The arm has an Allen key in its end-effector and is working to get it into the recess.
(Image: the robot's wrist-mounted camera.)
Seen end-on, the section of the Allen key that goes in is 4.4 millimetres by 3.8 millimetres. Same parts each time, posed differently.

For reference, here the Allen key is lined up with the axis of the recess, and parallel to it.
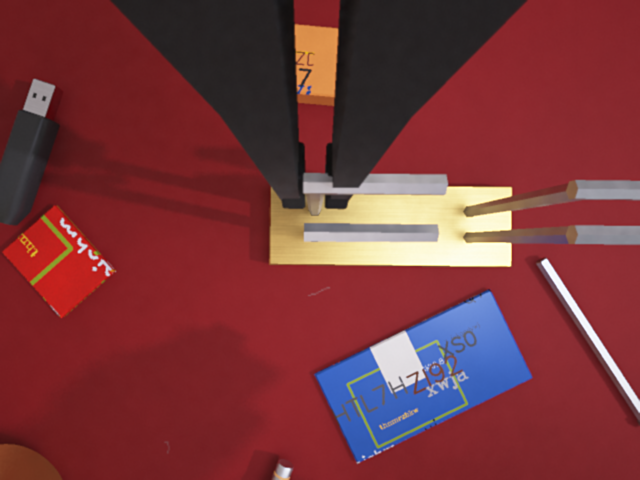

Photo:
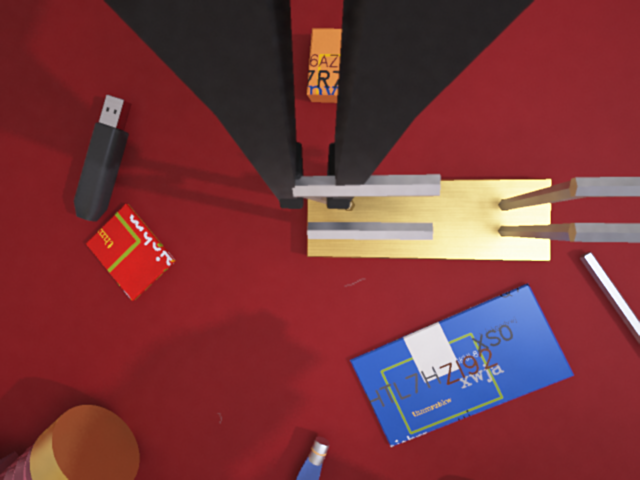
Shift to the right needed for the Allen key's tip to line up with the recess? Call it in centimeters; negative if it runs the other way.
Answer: 0.00
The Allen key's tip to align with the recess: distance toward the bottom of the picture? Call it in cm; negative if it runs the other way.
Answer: 0.00
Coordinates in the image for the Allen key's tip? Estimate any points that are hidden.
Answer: [346, 203]
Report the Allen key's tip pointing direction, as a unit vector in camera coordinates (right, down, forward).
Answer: [0.17, -0.03, 0.99]

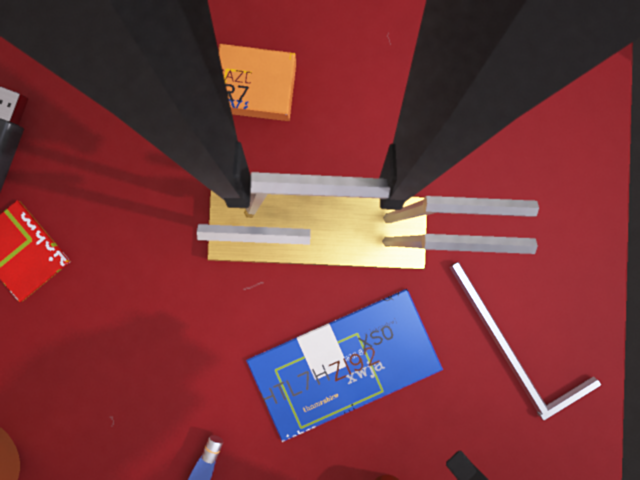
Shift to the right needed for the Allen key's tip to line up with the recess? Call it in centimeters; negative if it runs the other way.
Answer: -0.36
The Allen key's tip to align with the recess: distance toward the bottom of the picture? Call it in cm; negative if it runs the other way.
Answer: 0.00
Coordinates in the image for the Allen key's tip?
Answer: [251, 208]
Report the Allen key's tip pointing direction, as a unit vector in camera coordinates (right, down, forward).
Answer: [-0.18, 0.00, 0.98]

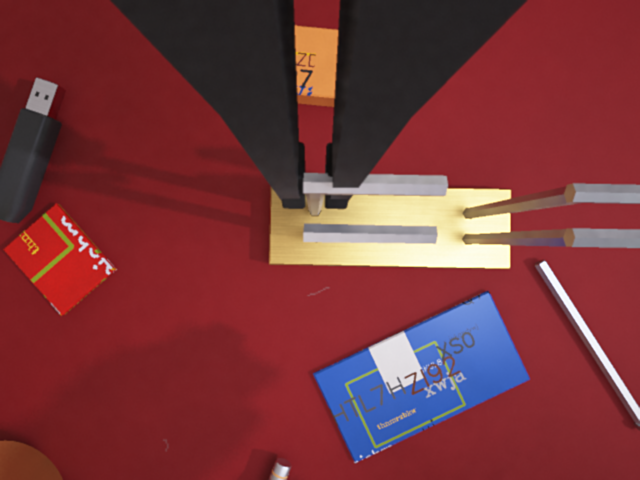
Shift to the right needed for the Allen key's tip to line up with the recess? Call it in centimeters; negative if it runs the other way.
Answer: 0.00
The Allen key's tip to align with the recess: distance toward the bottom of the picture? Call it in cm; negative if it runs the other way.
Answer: 0.01
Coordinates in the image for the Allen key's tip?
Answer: [314, 210]
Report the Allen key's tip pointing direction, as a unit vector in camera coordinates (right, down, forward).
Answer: [-0.01, 0.00, 1.00]

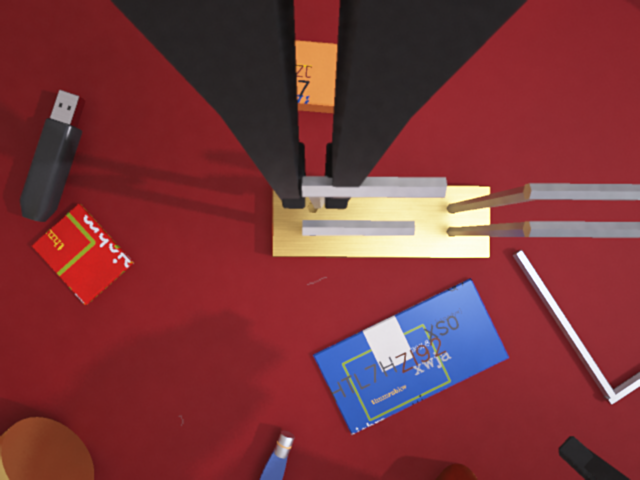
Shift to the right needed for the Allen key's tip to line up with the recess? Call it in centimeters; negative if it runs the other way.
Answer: -0.19
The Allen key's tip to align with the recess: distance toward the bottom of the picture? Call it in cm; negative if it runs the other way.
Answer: 0.03
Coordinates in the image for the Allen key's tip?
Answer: [318, 203]
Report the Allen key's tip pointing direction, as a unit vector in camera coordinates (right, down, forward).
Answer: [0.01, -0.04, 1.00]

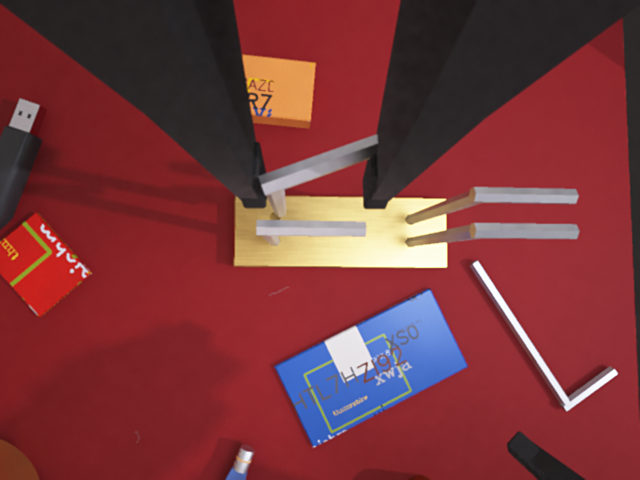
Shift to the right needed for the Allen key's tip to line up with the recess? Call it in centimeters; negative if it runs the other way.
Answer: -0.28
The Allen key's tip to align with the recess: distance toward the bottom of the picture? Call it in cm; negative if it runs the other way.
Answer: 0.02
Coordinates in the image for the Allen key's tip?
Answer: [280, 211]
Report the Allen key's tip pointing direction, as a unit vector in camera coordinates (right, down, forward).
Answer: [-0.07, 0.01, 1.00]

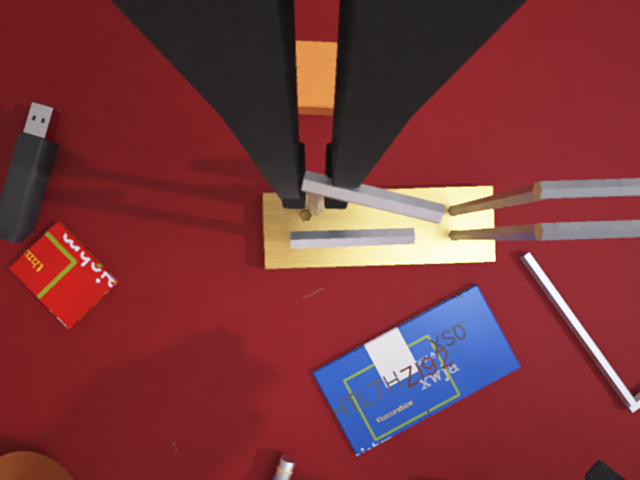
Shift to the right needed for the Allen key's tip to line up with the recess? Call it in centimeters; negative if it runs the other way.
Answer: -0.38
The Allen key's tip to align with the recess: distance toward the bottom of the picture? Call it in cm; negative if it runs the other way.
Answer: 0.14
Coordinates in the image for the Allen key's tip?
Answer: [315, 210]
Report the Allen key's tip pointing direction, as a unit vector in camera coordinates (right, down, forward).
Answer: [-0.01, 0.01, 1.00]

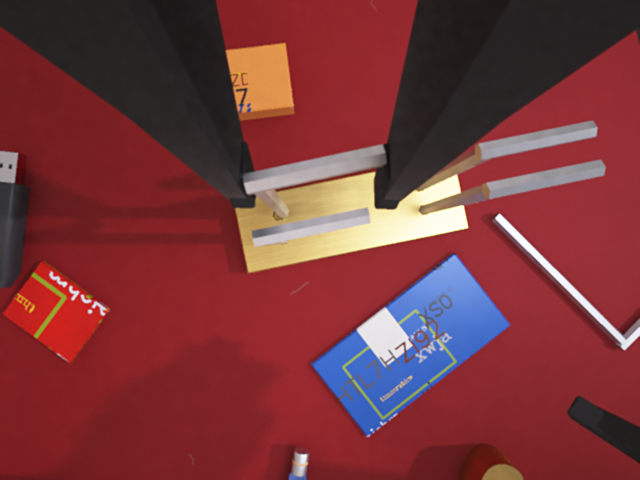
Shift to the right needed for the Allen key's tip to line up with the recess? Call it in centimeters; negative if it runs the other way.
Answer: -0.27
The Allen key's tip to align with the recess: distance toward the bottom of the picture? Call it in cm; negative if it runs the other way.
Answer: 0.05
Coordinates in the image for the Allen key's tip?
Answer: [283, 211]
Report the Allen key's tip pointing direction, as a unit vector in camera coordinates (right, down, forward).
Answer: [-0.01, 0.01, 1.00]
